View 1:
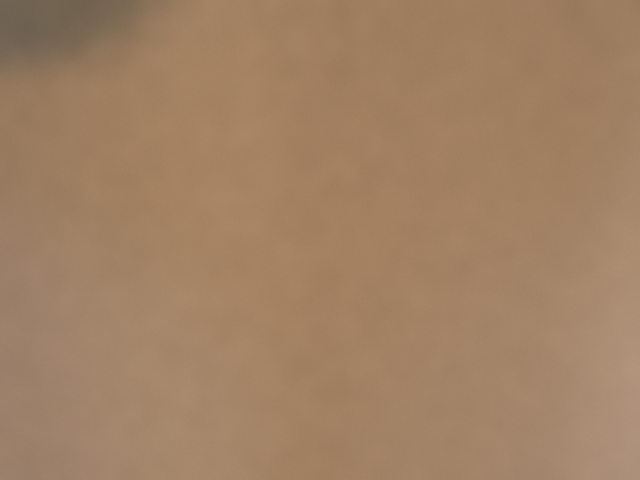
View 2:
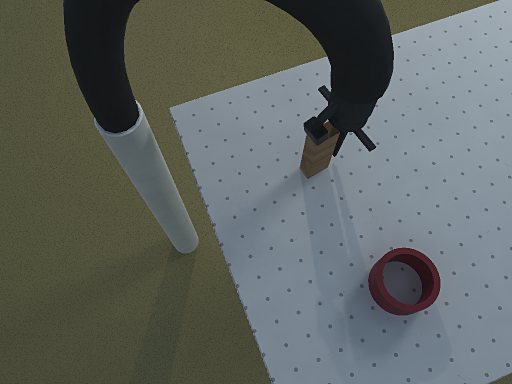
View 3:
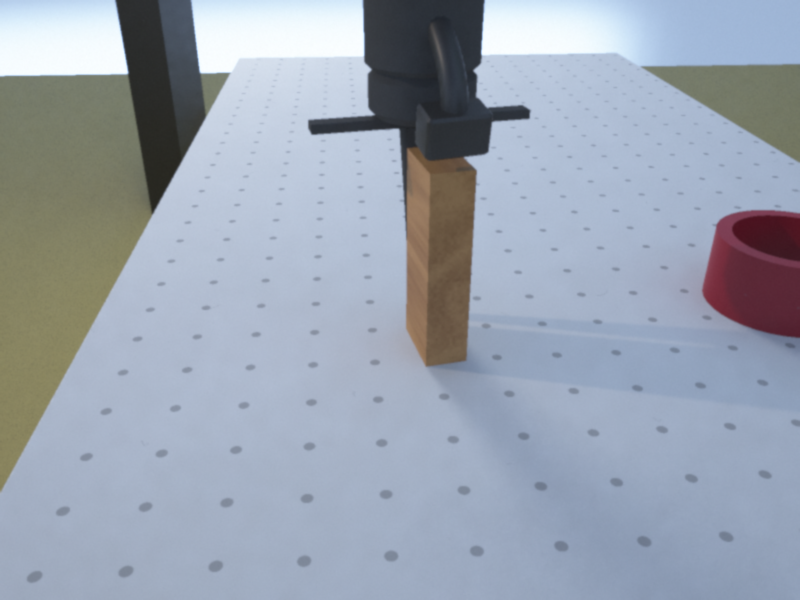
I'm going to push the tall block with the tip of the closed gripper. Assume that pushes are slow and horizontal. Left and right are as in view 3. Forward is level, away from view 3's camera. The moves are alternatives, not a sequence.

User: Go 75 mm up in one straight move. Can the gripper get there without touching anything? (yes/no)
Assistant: yes

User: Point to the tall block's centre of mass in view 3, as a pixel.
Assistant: (437, 257)

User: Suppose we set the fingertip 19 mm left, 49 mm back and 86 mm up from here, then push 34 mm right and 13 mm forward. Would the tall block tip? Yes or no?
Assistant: Yes
